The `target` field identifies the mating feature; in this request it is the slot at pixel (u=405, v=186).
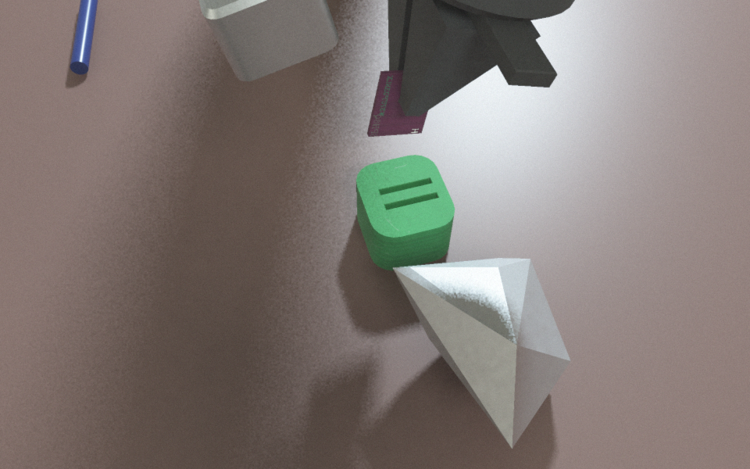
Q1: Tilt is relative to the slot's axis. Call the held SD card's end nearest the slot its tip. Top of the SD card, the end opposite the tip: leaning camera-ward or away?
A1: Away
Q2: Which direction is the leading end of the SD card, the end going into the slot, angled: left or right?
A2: left
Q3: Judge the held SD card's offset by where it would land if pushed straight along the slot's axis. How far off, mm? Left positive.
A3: 6.0 mm
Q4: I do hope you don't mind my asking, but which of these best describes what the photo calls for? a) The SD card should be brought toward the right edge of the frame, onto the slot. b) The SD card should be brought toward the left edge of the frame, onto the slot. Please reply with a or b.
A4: a
